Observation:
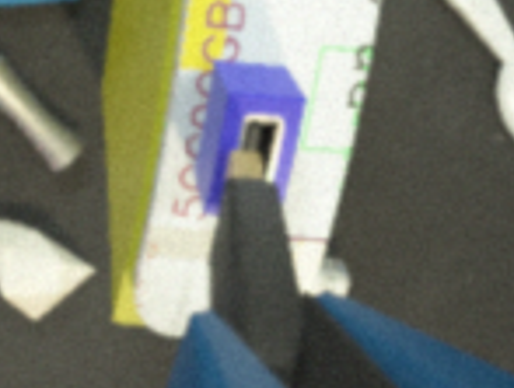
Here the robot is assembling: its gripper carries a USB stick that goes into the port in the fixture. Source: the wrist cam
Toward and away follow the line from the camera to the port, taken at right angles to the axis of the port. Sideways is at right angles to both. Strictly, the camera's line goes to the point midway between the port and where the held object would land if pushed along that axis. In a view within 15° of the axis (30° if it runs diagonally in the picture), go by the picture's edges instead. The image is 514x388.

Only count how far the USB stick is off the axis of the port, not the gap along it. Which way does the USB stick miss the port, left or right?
left
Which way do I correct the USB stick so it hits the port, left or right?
right
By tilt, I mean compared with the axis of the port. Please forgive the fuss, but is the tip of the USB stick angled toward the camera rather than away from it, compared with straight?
No
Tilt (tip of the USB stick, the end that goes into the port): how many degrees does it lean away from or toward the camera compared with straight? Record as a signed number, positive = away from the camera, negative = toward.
2°
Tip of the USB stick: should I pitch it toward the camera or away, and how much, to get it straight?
Toward, 2°
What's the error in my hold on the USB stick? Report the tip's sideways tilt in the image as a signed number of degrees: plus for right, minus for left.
4°
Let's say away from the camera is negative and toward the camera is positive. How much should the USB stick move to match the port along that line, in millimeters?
+2.1 mm
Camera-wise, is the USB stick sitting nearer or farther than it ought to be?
farther
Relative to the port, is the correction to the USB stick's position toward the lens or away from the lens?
Toward the lens
